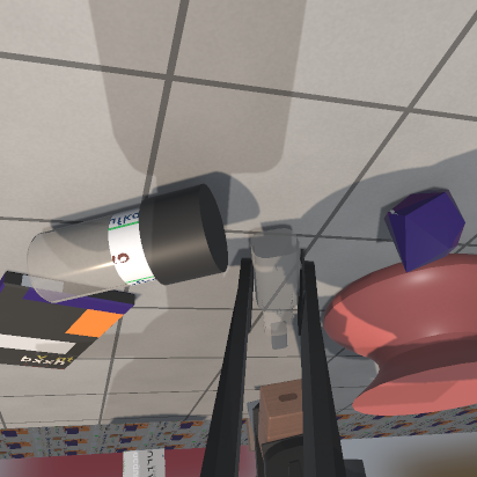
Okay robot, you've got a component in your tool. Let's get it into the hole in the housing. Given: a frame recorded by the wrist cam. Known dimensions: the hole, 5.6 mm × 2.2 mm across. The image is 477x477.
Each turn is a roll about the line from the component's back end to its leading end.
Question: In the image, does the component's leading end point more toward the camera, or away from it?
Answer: Away
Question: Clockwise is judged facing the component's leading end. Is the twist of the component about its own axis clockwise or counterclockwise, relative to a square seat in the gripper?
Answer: Clockwise
